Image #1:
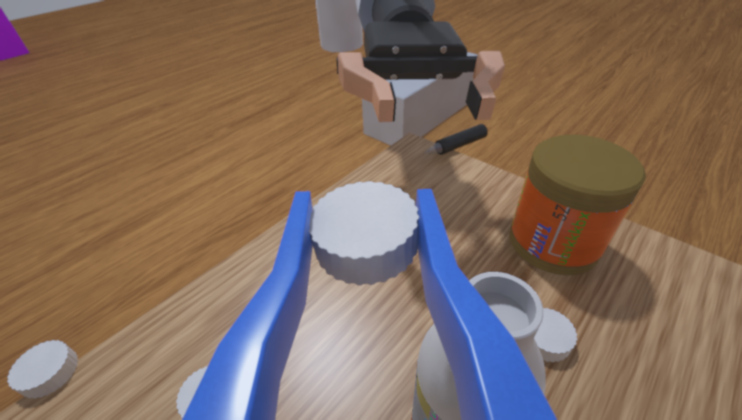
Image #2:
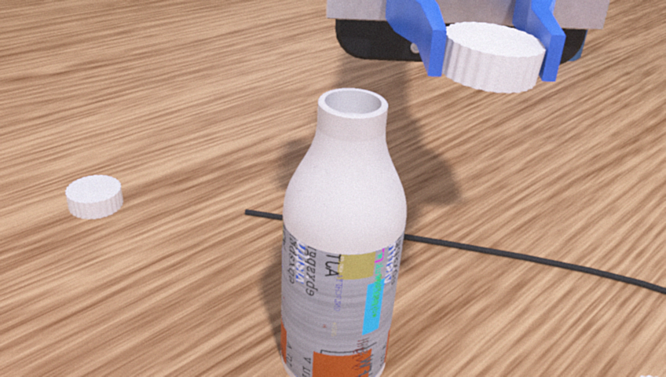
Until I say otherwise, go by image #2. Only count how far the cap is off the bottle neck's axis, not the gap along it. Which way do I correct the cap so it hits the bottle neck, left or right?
left
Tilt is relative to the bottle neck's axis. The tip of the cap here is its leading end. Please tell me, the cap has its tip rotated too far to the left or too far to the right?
Too far to the left.
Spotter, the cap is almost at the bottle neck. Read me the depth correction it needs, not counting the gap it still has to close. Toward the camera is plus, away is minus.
-6 mm
